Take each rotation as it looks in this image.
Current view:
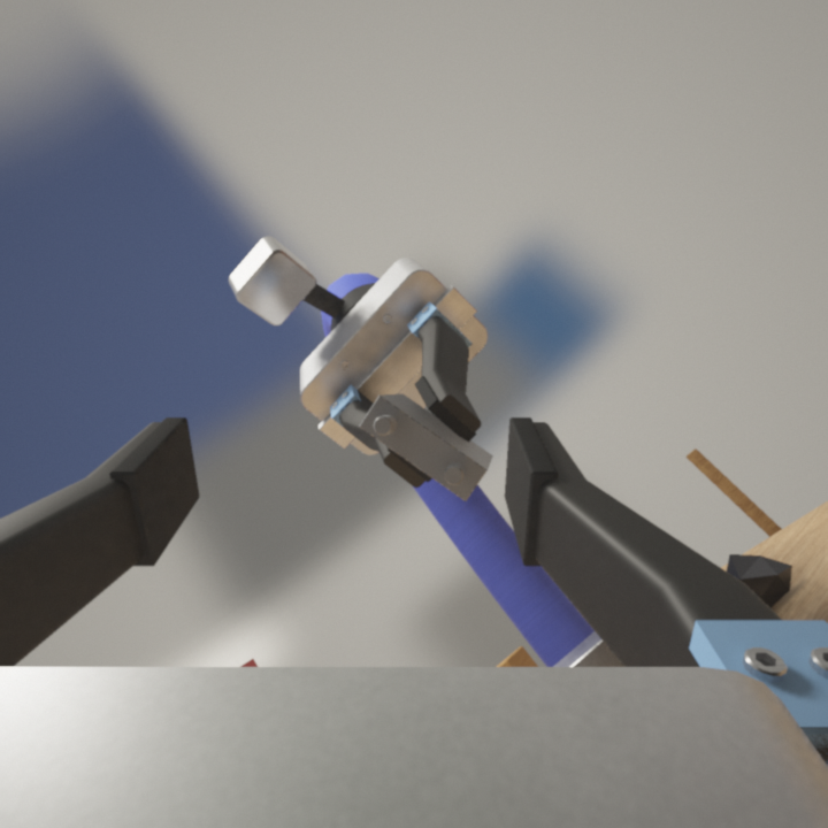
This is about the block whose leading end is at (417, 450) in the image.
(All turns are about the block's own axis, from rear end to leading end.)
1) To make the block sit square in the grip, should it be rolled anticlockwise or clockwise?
Clockwise
